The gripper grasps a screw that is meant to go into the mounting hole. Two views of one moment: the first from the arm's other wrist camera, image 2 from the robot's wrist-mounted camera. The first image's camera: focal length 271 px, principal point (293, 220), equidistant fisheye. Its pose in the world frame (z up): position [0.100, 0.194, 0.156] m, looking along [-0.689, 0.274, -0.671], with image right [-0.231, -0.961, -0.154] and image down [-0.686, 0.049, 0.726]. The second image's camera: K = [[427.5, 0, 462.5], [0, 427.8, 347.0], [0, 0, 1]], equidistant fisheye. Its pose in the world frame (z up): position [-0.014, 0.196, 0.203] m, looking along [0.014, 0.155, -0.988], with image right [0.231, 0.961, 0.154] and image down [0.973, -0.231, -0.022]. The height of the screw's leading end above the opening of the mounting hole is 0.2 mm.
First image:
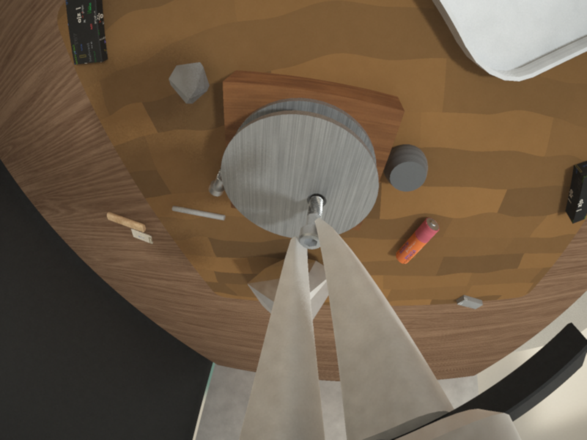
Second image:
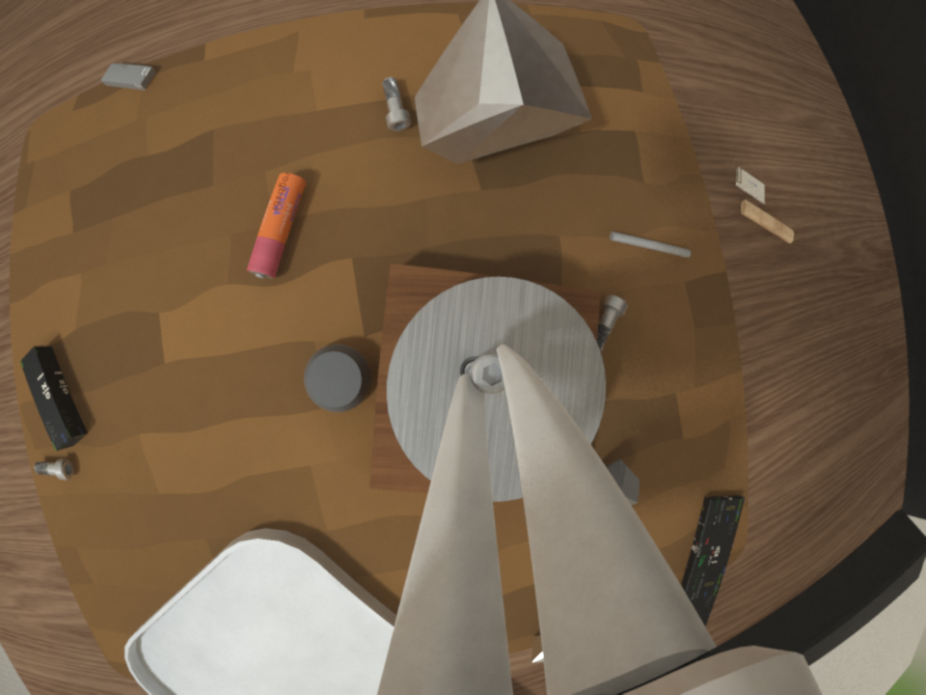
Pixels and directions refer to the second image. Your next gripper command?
It's lined up and straight, so guide it straight in.
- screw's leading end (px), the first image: (316, 200)
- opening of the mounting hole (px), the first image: (316, 200)
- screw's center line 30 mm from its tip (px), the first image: (310, 241)
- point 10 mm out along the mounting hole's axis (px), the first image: (314, 213)
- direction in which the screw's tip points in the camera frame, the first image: [0.15, -0.72, 0.67]
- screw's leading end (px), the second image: (474, 371)
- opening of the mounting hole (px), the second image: (474, 370)
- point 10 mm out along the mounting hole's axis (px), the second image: (479, 371)
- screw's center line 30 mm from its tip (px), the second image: (492, 374)
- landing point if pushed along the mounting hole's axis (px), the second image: (474, 371)
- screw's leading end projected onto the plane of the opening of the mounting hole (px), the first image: (316, 200)
